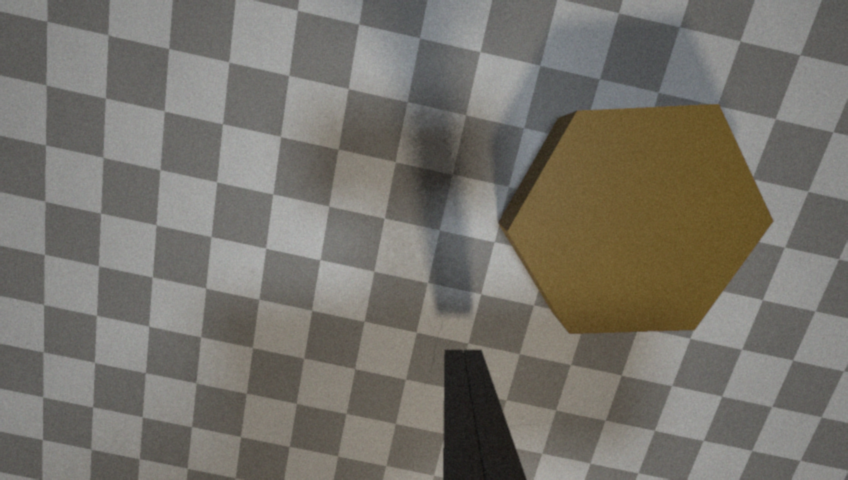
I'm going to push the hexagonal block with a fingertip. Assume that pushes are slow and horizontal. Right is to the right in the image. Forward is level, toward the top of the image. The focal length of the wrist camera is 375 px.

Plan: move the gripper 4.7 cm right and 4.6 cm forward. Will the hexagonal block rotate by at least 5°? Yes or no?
No

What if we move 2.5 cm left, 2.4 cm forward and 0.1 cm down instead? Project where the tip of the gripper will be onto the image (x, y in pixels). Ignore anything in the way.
(386, 296)

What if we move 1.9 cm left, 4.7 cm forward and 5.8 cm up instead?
(381, 281)

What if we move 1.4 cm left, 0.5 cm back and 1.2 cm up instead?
(418, 400)

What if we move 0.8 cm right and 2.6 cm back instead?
(485, 432)
